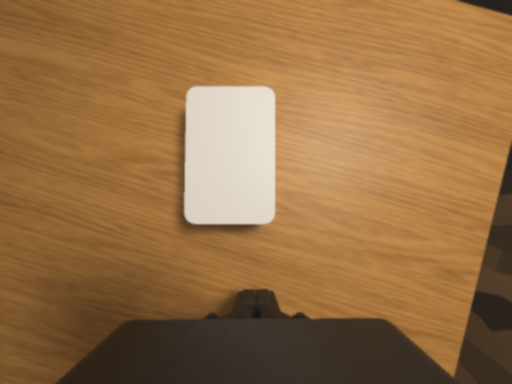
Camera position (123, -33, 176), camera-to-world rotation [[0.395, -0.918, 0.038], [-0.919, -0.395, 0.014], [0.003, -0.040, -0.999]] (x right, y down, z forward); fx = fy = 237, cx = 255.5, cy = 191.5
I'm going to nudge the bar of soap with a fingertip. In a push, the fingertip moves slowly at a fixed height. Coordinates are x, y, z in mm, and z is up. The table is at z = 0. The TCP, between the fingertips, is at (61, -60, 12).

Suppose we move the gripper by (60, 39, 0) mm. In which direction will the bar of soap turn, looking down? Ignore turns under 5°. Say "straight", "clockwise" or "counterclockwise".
straight

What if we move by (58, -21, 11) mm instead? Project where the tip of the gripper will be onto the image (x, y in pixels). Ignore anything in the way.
(321, 236)

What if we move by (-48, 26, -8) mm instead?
(195, 344)
